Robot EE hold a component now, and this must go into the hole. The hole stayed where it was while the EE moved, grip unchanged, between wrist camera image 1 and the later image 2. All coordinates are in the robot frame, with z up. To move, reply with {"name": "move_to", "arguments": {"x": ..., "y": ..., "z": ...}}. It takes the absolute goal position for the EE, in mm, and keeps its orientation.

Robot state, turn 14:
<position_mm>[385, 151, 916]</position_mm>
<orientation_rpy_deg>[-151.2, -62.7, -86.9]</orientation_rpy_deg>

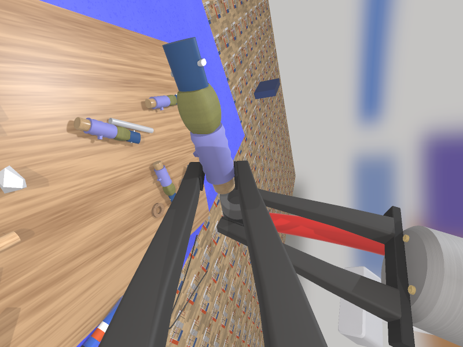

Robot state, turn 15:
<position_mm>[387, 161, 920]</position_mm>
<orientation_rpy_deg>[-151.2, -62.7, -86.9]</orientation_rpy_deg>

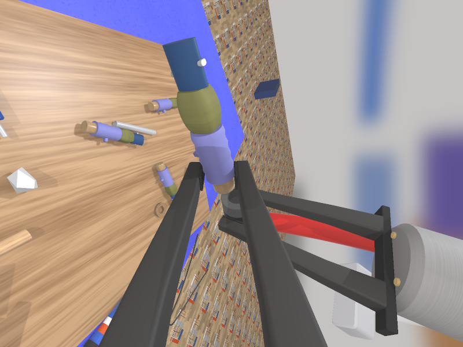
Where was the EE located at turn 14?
[385, 151, 916]
